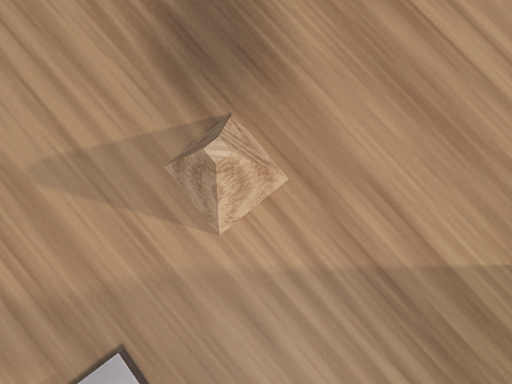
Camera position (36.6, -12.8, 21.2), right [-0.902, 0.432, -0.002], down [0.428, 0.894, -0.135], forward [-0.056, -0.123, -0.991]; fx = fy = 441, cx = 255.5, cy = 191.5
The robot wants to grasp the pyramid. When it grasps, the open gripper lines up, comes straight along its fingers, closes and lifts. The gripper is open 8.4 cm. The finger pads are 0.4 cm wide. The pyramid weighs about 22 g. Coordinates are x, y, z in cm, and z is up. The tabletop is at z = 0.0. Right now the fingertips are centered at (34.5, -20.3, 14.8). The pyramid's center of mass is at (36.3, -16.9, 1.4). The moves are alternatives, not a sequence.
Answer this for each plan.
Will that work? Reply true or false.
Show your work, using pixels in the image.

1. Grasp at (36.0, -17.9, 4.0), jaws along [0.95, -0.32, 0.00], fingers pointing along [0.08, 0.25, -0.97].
Open fingertips: (112, 143) and (320, 118)
Their height above the table: 4.0 cm
Way in: clear.
The fingers overlap it by 0.1 cm from their tips.
They only catch its edge, so the first finger pushes it aside.
Answer: false

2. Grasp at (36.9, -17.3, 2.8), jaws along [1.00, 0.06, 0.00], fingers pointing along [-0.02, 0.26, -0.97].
Open fingertips: (116, 207) and (290, 113)
Their height above the table: 2.8 cm
Way in: clear.
The fingers overlap it by 1.6 cm from their tips.
Width at the pads: 2.2 cm
Once gripped, the pads press on it about 25° from head-on.
Weight: about 22 g
Center of mass: (224, 167)
The pads can hold that.
Answer: true
